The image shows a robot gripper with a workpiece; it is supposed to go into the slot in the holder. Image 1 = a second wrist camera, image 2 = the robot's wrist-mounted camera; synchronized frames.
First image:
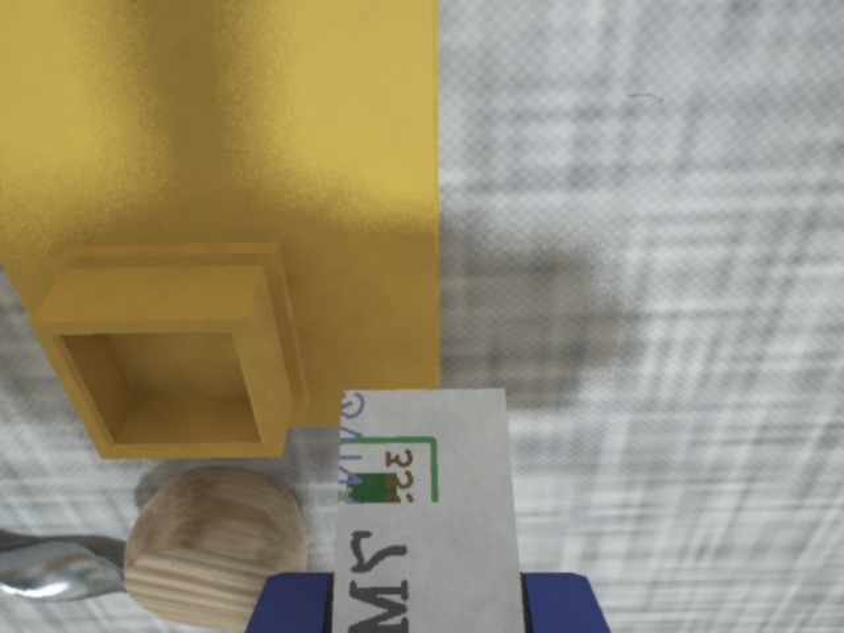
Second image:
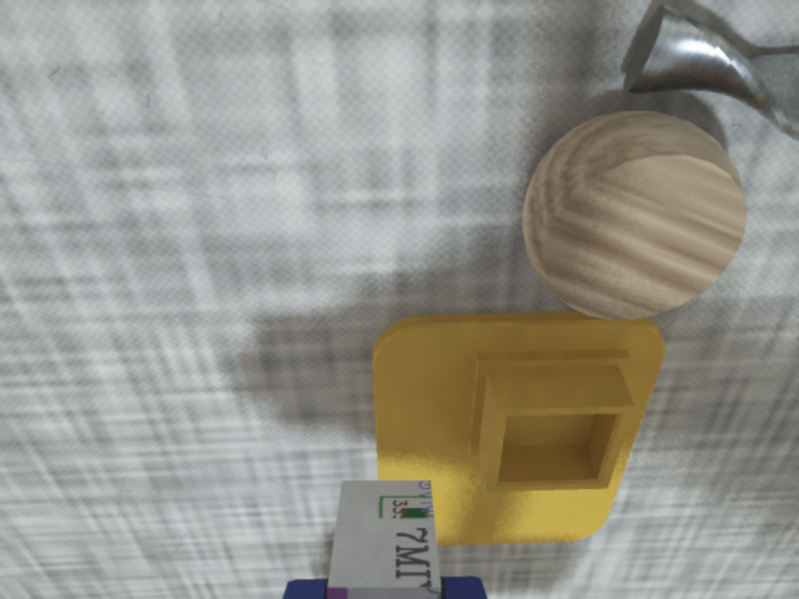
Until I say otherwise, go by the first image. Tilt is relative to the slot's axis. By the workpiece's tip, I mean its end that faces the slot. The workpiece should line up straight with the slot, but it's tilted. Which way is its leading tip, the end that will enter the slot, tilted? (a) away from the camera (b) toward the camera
b

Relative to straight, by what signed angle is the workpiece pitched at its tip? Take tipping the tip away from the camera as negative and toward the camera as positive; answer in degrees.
+20°

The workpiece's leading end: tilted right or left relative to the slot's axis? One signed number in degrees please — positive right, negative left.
-6

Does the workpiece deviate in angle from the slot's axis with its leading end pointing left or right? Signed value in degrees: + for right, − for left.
-6

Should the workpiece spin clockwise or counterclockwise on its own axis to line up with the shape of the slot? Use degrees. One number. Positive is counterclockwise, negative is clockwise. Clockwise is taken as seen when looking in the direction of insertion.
1

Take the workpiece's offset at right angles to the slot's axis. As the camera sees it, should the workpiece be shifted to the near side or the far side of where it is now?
the far side

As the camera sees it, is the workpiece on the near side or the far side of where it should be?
the near side

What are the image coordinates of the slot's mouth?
[167, 396]

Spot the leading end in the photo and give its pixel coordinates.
[423, 417]

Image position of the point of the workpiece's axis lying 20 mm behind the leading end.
[426, 605]

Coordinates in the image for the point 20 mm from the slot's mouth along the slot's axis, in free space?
[114, 529]

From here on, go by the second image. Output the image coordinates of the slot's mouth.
[555, 451]

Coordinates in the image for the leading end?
[386, 517]

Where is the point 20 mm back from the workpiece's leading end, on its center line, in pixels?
[385, 593]

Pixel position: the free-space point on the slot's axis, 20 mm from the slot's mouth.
[579, 543]

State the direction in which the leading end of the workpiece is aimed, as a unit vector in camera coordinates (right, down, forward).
[-0.01, -0.30, 0.95]

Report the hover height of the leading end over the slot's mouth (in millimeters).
9.8 mm

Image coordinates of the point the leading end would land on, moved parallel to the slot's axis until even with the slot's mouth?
[386, 474]

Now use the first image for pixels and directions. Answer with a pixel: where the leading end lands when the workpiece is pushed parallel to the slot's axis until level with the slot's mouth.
[423, 357]

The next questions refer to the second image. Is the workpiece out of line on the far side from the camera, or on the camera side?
On the far side from the camera, 1.5 mm.

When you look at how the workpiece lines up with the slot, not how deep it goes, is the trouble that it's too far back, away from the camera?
Yes
